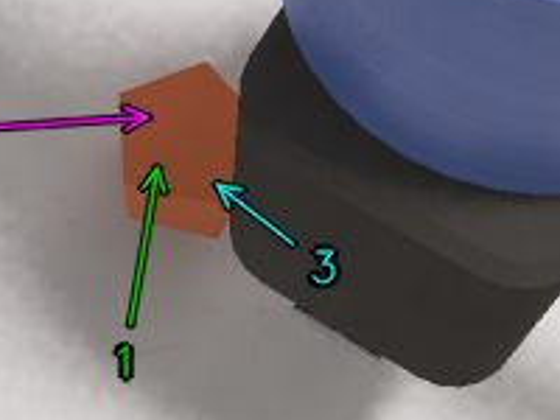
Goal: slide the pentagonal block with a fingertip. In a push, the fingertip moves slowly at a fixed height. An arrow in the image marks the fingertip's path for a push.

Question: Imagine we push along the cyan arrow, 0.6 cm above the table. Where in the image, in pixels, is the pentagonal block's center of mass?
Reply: [187, 151]

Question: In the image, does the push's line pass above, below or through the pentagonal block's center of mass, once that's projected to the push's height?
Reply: Through it

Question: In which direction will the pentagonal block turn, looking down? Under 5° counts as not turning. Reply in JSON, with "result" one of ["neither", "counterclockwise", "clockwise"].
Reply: {"result": "neither"}
